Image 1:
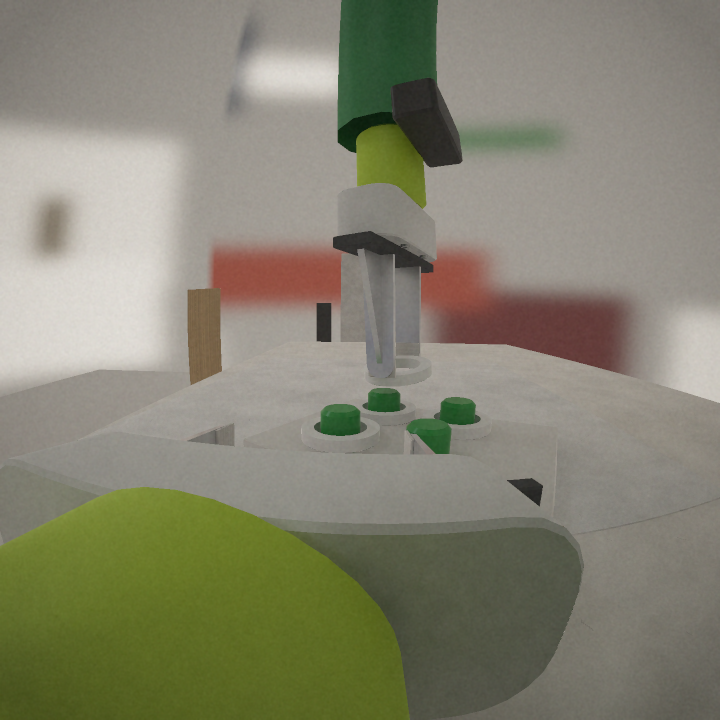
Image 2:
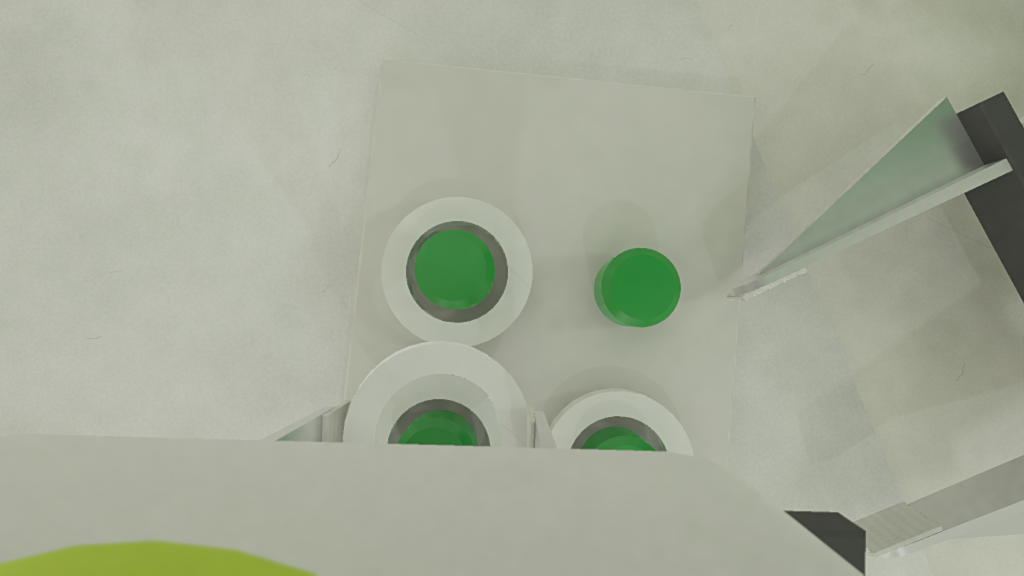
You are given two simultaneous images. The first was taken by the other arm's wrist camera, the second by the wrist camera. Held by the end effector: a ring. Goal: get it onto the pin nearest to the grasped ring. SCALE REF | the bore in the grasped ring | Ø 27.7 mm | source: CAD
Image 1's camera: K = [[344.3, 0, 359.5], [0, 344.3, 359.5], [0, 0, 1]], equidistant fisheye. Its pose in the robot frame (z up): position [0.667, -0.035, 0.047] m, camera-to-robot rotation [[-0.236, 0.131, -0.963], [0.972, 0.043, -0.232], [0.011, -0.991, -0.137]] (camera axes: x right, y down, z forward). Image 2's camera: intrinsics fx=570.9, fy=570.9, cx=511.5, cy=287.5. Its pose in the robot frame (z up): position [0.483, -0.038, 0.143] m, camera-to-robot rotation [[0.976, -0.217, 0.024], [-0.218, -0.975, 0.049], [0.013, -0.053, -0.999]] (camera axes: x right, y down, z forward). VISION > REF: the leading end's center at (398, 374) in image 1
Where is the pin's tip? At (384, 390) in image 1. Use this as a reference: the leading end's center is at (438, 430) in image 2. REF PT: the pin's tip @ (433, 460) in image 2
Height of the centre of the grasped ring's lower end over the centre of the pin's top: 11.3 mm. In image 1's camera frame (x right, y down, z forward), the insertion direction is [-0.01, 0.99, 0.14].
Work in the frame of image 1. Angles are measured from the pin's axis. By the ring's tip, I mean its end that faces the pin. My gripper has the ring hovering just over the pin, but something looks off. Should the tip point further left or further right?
Further left.
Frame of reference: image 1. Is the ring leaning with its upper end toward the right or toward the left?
Its upper end is leaning toward the left.
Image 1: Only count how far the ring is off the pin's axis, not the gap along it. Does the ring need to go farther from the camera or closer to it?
Farther from the camera, by 5.6 mm.
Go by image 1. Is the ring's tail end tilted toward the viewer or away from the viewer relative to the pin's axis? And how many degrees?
toward, 8.2°
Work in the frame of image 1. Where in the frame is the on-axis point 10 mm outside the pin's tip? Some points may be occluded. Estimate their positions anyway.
(384, 374)
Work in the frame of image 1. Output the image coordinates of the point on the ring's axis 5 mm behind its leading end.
(397, 367)
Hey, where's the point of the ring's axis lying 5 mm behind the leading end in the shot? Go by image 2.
(439, 435)
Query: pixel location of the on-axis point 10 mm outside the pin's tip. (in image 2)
(428, 471)
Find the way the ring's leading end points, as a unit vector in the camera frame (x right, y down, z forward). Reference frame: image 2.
[-0.18, 0.00, 0.98]
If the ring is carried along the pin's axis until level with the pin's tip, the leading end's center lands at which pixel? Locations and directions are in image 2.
(443, 421)
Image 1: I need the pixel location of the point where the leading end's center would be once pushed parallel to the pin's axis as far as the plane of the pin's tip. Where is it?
(397, 393)
